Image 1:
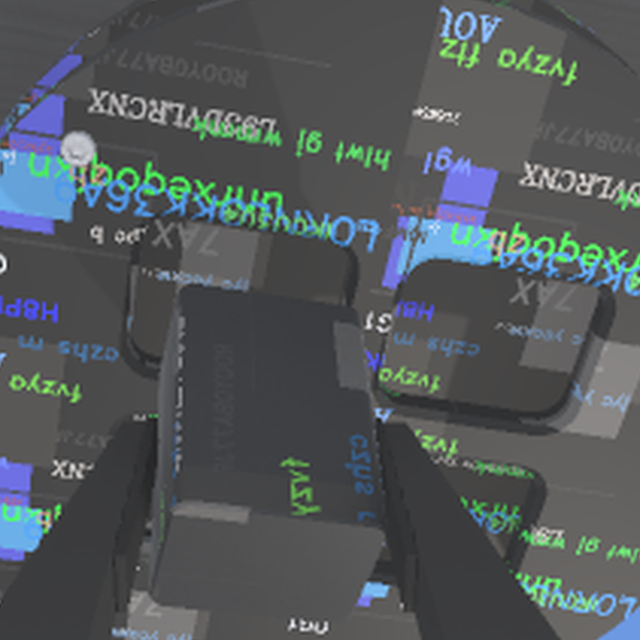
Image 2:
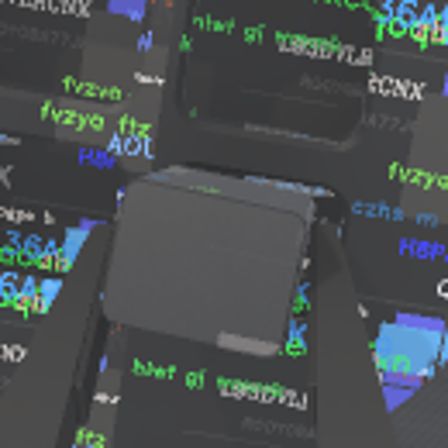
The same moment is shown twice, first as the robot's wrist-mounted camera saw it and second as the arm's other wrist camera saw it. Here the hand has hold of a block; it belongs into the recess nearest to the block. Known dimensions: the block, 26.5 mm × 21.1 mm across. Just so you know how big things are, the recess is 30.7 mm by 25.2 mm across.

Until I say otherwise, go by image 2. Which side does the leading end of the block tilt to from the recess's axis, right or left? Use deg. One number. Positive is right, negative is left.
4
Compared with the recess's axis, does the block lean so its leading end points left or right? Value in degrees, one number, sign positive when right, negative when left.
4
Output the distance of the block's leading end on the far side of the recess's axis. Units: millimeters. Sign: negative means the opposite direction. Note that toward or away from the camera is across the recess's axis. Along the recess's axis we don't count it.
-3
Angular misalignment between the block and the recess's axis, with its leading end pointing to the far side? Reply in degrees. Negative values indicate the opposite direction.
14
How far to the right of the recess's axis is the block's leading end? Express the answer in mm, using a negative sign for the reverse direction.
-4
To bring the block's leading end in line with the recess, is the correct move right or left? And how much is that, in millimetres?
4 mm right
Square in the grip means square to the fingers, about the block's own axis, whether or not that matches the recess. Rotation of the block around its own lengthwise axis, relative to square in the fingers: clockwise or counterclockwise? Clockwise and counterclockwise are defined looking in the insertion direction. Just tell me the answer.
Clockwise
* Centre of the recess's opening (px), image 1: (237, 309)
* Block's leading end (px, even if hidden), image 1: (257, 347)
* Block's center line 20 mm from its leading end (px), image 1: (261, 449)
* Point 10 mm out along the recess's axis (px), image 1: (237, 342)
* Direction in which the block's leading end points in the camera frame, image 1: [-0.02, -0.73, 0.69]
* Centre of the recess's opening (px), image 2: (248, 247)
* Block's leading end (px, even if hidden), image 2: (228, 239)
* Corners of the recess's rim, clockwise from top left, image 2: (171, 165), (347, 194), (322, 327), (151, 299)
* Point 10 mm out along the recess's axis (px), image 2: (244, 268)
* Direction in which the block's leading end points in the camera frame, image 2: [0.03, -0.05, 1.00]
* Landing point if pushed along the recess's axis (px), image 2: (231, 229)
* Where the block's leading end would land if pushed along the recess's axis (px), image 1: (257, 330)
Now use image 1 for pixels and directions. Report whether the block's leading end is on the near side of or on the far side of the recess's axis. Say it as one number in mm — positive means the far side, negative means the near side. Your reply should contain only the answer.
3
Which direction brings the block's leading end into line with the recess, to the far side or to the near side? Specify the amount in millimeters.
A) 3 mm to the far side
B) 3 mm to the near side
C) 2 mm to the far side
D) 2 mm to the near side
B
